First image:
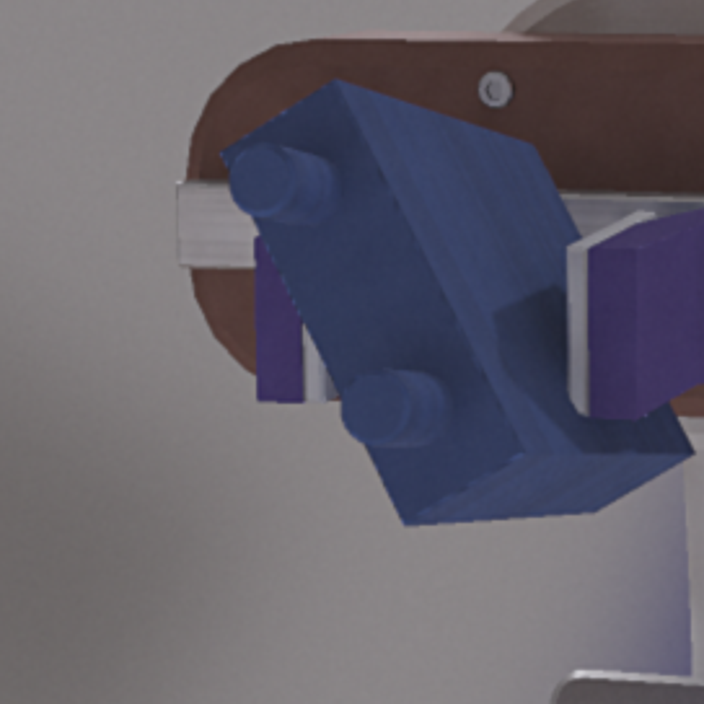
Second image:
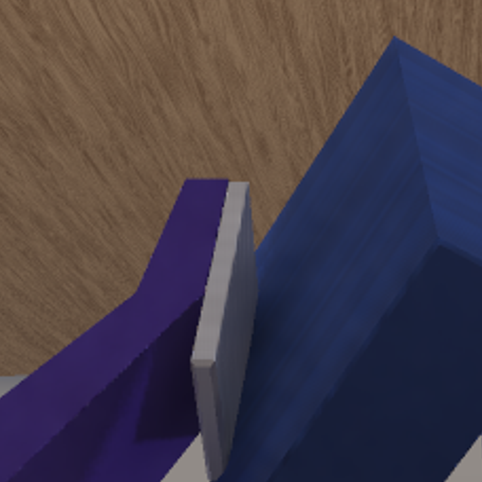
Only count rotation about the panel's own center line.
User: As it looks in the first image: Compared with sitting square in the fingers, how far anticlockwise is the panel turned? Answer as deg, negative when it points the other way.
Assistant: 32

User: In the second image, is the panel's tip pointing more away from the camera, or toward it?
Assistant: away

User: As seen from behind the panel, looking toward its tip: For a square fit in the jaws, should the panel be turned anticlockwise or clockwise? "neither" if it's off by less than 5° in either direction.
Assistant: anticlockwise

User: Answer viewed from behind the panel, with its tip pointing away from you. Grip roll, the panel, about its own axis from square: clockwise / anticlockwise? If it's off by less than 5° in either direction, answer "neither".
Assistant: clockwise
